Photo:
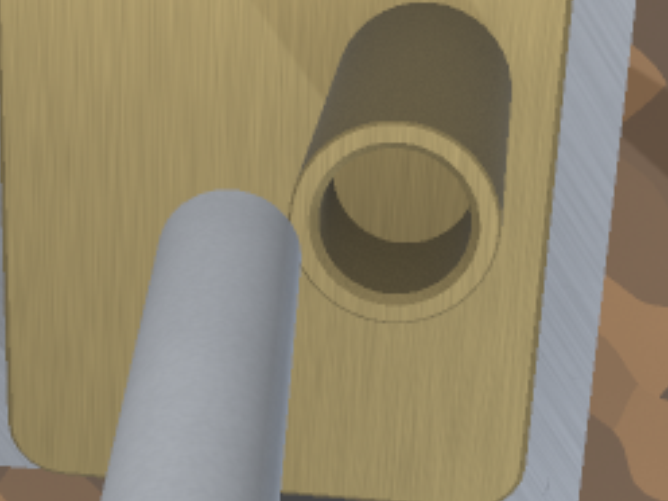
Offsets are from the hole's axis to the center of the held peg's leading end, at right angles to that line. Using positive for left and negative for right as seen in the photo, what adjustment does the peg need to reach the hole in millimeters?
-17.3 mm
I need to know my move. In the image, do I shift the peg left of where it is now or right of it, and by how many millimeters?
Right of it, 17.3 mm
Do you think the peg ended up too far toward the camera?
Yes
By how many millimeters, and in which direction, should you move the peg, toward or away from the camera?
0.9 mm away from the camera
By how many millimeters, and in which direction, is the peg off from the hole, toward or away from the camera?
0.9 mm toward the camera
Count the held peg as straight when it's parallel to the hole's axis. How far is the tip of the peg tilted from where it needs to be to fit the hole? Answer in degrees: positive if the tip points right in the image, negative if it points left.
-6°
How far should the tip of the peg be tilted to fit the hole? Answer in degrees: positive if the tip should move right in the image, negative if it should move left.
+6°
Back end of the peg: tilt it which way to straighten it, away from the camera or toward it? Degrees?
Toward the camera, 4°
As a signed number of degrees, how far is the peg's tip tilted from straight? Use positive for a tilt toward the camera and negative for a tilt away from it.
+4°
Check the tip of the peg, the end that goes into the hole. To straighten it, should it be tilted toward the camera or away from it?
Away from it
